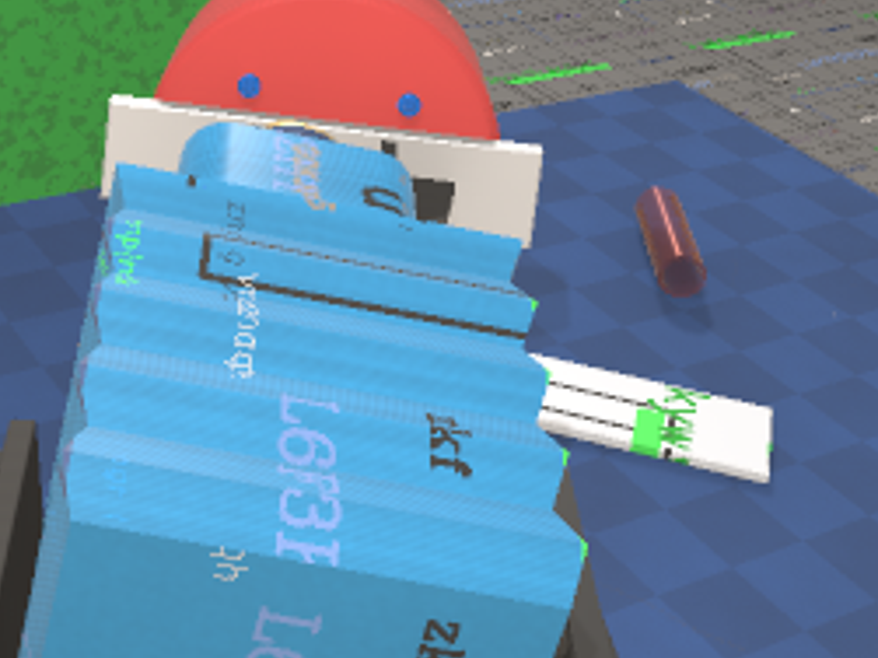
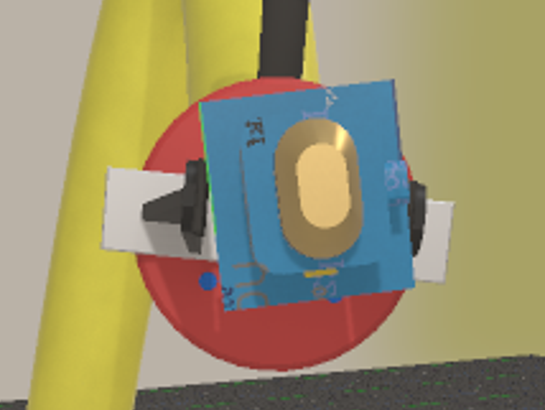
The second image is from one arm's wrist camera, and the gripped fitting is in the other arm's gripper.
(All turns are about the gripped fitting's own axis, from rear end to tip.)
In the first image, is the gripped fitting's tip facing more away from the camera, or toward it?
Away

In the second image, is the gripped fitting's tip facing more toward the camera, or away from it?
Toward

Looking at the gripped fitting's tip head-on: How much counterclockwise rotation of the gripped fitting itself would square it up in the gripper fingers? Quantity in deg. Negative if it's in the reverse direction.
-12

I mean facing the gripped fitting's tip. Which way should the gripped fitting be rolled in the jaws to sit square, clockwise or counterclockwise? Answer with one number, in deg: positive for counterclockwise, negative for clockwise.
-12

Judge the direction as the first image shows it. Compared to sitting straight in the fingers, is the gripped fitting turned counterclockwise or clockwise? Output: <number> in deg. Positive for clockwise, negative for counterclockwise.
12

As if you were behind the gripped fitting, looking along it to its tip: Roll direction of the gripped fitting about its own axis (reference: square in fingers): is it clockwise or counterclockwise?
Clockwise
